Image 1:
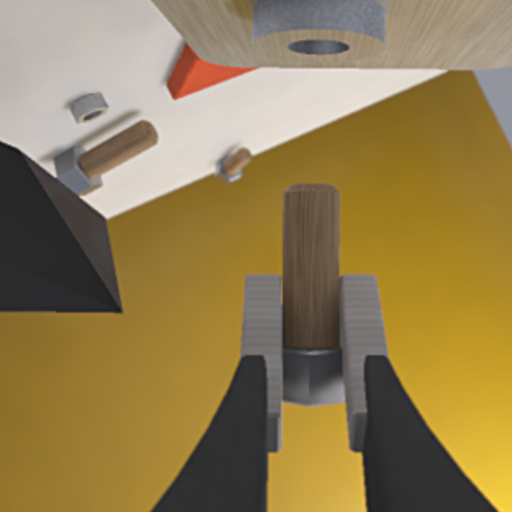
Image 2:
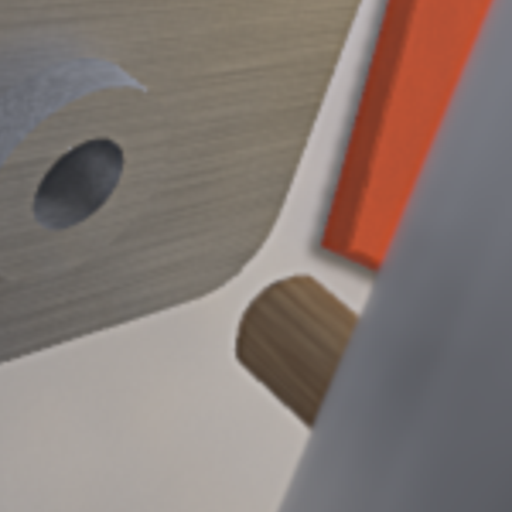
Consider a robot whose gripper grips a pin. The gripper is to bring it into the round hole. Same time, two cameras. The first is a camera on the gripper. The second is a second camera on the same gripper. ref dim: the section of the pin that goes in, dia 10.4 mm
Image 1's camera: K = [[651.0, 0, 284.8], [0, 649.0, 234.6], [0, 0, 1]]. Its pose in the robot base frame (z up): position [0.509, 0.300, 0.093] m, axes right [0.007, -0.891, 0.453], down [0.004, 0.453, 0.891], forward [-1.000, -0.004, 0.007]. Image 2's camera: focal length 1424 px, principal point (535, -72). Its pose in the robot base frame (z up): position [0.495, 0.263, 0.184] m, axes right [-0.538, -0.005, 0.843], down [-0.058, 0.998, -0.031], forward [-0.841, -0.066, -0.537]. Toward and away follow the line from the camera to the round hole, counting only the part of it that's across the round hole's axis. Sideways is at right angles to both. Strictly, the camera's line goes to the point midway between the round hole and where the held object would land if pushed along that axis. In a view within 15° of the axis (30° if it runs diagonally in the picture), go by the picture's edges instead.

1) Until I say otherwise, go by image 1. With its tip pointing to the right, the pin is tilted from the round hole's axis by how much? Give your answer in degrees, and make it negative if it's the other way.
-1
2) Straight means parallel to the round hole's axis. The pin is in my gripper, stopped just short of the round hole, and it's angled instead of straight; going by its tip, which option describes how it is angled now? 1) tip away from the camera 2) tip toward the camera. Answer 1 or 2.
1
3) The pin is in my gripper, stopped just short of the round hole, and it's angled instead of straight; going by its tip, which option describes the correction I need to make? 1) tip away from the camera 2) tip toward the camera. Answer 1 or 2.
2
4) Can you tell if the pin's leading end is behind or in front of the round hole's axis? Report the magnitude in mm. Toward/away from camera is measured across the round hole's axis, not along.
Behind, 5 mm
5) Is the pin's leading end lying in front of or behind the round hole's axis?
Behind
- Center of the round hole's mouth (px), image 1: (318, 47)
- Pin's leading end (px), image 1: (311, 185)
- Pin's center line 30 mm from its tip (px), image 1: (310, 350)
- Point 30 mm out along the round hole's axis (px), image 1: (314, 220)
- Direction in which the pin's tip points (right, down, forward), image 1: [0.01, -1.00, 0.01]
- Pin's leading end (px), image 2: (268, 311)
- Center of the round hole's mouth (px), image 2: (79, 184)
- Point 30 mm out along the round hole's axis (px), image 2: (279, 359)
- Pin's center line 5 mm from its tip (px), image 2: (302, 342)
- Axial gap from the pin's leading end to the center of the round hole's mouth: 24 mm
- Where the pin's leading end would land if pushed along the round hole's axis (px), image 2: (116, 181)
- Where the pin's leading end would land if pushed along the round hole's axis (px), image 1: (315, 54)
